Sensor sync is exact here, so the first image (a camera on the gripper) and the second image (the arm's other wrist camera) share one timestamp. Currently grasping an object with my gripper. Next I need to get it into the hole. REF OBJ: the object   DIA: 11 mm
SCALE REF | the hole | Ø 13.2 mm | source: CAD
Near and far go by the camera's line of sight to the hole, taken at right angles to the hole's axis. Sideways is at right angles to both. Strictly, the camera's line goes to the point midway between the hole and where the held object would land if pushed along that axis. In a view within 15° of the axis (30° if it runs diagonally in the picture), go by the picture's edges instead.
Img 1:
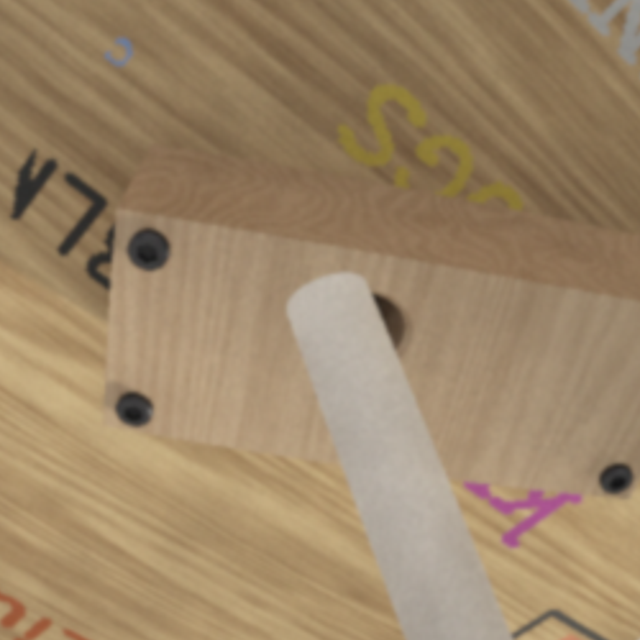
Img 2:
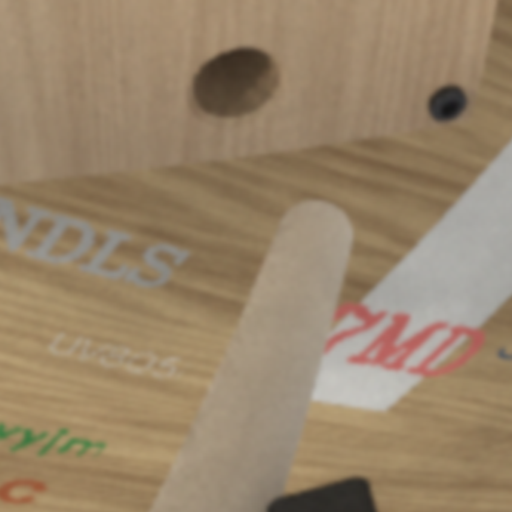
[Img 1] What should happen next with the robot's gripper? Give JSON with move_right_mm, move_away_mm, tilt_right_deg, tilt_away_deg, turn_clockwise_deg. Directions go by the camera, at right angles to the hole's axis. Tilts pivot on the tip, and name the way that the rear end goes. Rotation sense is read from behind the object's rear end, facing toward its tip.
{"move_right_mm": 5.1, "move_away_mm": 16.6, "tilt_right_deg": -18, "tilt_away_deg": -30, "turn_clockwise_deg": 0}
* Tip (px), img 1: [327, 298]
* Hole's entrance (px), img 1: [363, 332]
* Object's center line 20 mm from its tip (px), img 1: [379, 435]
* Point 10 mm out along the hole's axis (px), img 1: [365, 370]
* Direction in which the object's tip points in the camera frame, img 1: [-0.32, -0.81, 0.49]
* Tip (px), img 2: [315, 235]
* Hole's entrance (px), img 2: [238, 88]
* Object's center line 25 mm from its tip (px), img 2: [287, 318]
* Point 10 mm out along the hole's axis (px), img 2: [253, 135]
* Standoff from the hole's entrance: 17 mm
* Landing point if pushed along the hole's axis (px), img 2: [287, 154]
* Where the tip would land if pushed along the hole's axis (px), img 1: [327, 239]
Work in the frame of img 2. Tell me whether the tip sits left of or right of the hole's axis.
Right
